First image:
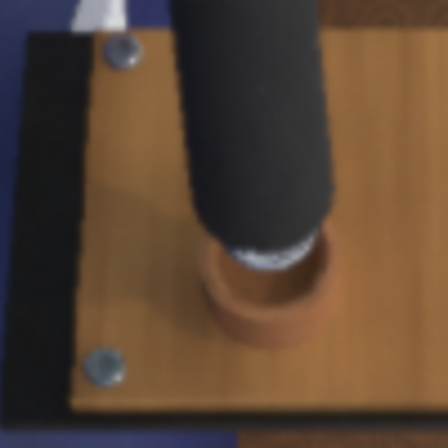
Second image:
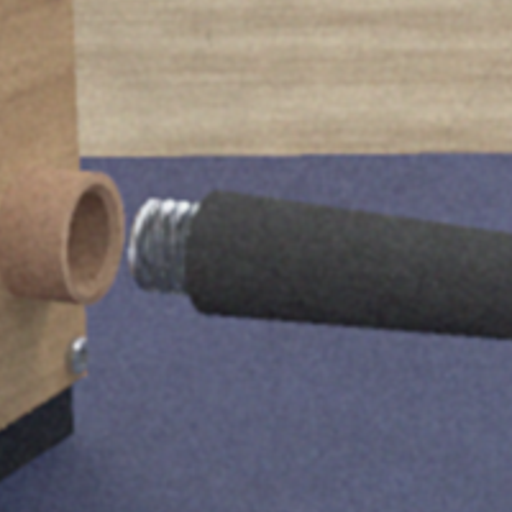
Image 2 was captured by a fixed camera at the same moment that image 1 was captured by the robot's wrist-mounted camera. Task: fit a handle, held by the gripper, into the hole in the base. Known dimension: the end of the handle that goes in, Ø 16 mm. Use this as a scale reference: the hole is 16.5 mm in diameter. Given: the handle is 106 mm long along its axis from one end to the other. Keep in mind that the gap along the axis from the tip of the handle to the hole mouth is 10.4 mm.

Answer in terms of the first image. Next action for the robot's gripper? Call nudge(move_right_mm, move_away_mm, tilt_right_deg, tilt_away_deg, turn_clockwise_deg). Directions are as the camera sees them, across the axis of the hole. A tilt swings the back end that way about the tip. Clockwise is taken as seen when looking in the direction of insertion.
nudge(-0.2, -0.1, 0, 0, 0)
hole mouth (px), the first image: [268, 254]
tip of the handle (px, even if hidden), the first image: [266, 224]
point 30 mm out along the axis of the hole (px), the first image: [258, 163]
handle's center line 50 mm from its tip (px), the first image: [247, 45]
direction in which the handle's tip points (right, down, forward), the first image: [0.00, 0.34, 0.94]
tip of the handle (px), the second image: [148, 245]
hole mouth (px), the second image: [93, 239]
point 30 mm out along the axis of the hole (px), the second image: [254, 258]
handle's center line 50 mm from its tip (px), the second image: [426, 277]
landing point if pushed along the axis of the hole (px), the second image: [93, 238]
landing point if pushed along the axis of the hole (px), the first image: [269, 253]
